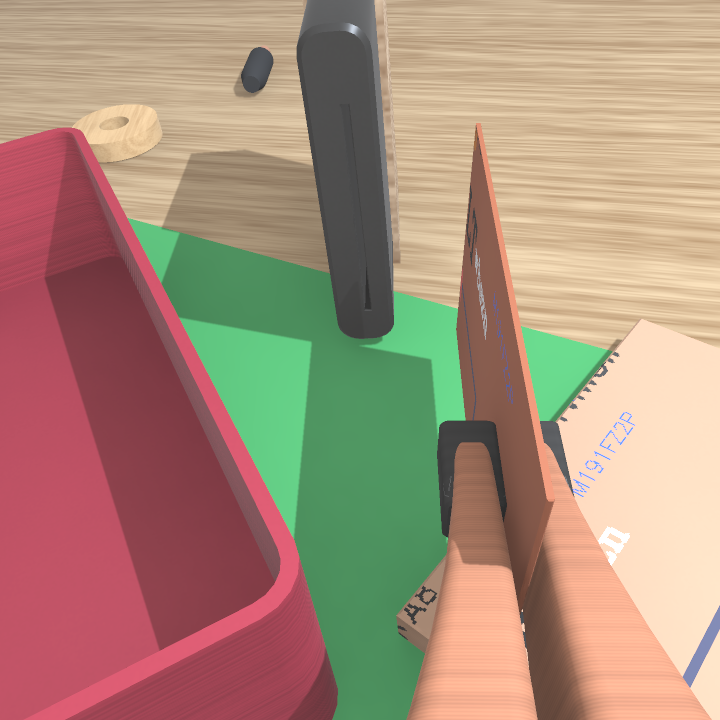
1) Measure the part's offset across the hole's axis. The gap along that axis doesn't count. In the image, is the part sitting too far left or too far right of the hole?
Right

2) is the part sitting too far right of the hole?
yes

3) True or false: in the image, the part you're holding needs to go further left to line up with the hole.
True

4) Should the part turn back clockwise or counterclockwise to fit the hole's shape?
counterclockwise

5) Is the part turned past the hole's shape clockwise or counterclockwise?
clockwise

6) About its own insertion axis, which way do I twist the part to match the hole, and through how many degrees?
Counterclockwise, through 4 degrees.
